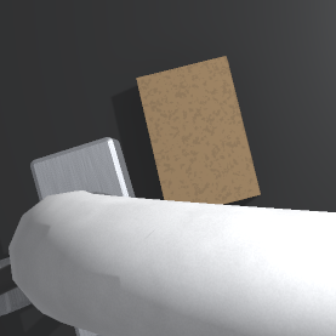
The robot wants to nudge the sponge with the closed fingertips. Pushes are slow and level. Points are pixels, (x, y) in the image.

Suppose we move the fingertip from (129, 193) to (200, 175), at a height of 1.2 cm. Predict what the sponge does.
It slides, and turns counterclockwise by about 25° (seen from above).
